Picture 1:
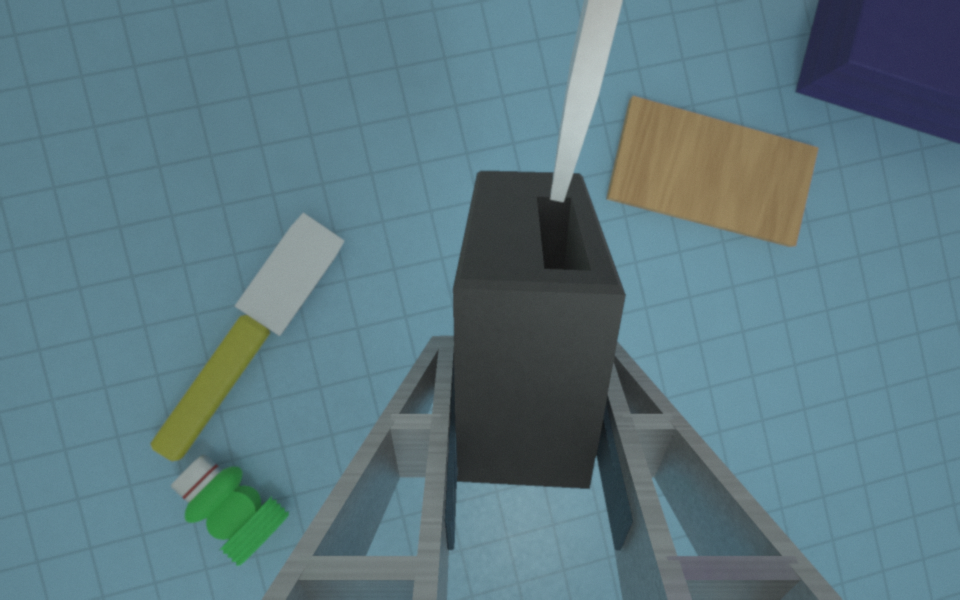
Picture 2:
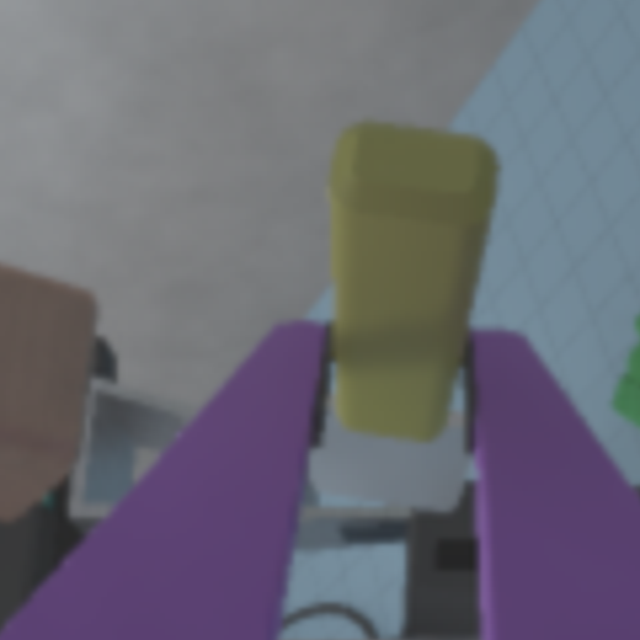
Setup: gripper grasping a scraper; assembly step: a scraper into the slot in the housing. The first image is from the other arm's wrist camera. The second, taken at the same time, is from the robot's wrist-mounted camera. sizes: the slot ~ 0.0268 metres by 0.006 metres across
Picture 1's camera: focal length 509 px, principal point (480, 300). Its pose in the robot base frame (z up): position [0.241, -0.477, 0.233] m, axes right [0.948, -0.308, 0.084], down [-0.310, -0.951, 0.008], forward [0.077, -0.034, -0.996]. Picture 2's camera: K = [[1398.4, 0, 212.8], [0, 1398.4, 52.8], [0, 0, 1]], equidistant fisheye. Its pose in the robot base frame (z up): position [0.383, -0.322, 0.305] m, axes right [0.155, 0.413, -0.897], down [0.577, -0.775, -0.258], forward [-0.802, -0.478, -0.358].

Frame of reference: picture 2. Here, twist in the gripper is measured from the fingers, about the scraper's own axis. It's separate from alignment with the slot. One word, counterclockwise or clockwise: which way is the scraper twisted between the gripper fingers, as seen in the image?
clockwise
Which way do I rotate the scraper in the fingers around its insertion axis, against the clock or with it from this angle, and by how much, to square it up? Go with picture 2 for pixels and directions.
Against the clock, 6°
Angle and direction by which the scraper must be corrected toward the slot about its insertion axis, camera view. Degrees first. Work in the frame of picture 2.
6° counterclockwise
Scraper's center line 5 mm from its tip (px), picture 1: (572, 110)
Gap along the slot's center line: 16.3 mm
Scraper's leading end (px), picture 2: (383, 500)
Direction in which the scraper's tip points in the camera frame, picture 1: [-0.15, 0.84, 0.51]
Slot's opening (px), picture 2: (514, 556)
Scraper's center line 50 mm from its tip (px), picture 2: (393, 409)
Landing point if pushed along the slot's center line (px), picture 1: (546, 308)
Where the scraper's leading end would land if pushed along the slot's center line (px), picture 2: (381, 534)
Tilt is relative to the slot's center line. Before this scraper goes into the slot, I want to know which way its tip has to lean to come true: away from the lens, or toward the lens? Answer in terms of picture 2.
Toward the lens
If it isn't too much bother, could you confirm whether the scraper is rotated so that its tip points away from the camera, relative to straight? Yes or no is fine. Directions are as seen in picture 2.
Yes
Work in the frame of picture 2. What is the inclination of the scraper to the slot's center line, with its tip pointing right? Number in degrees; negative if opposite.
-2
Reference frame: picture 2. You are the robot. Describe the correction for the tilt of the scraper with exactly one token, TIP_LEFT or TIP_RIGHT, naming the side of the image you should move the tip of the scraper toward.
TIP_RIGHT
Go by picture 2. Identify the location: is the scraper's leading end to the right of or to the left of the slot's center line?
Left
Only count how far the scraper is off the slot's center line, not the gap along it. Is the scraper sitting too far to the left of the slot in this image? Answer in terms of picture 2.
Yes
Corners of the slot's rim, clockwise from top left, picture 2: (436, 537), (592, 542), (592, 574), (434, 570)
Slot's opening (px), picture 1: (559, 228)
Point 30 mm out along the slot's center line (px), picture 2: (535, 492)
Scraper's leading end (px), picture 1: (560, 164)
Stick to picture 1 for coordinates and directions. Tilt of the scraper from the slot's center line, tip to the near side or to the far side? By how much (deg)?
Near side, 1°
